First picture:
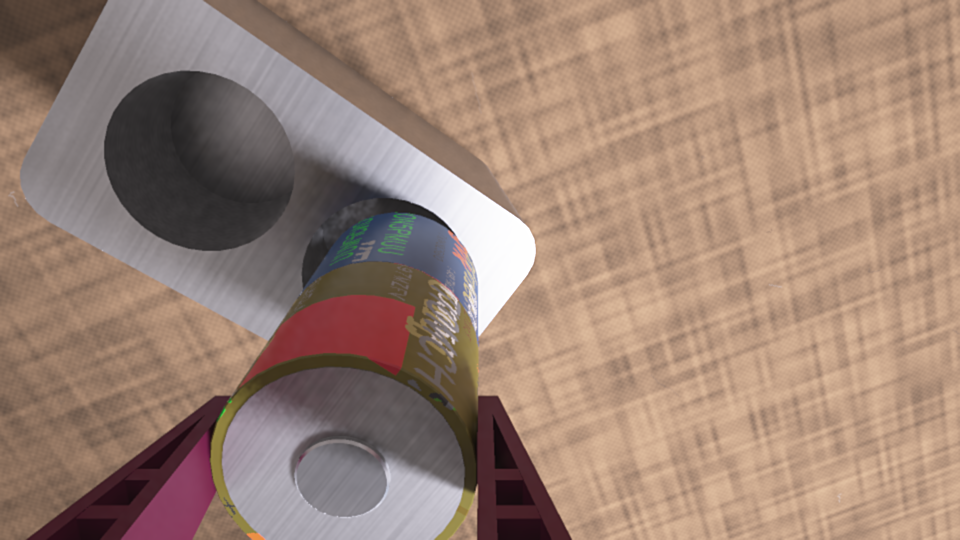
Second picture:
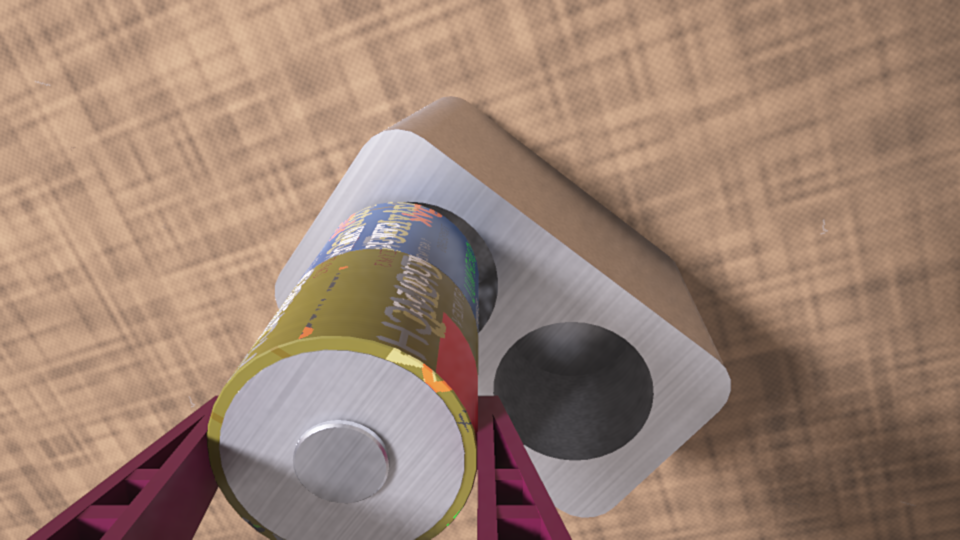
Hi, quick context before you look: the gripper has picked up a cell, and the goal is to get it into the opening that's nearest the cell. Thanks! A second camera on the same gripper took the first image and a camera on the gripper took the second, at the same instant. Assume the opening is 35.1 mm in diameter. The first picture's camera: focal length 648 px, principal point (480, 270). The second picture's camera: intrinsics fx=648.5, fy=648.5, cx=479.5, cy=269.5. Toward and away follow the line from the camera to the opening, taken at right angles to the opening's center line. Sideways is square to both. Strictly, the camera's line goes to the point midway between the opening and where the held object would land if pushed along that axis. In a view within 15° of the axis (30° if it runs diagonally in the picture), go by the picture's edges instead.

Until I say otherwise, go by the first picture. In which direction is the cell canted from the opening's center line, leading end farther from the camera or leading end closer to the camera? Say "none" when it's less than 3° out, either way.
none

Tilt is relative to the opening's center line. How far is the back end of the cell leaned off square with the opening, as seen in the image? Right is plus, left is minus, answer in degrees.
-7°

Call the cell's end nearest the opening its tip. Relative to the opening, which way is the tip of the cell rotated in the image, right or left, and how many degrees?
Right, 7 degrees

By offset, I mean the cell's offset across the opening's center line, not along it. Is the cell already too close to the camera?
No

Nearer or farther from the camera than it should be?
farther
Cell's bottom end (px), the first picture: (400, 287)
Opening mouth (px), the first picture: (386, 278)
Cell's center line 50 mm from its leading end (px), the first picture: (359, 422)
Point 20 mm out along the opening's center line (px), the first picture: (384, 317)
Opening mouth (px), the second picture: (416, 281)
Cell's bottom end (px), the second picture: (400, 278)
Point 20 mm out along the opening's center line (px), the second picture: (393, 321)
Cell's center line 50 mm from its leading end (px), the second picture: (358, 409)
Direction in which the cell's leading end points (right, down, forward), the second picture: [0.00, -0.35, 0.94]
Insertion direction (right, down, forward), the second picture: [0.12, -0.35, 0.93]
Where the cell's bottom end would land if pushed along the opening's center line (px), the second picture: (402, 274)
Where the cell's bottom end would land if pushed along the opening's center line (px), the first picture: (400, 284)

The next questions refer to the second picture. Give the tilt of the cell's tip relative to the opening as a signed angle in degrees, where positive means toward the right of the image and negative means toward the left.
-6°

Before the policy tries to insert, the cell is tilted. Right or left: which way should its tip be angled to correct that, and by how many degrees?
Right, 6 degrees
